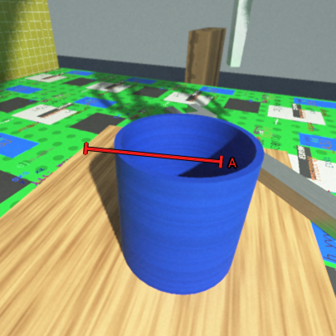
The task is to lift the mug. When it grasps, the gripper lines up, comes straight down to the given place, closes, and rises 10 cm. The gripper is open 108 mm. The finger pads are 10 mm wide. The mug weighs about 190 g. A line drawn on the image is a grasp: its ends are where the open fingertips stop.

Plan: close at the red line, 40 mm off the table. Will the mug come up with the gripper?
Yes.
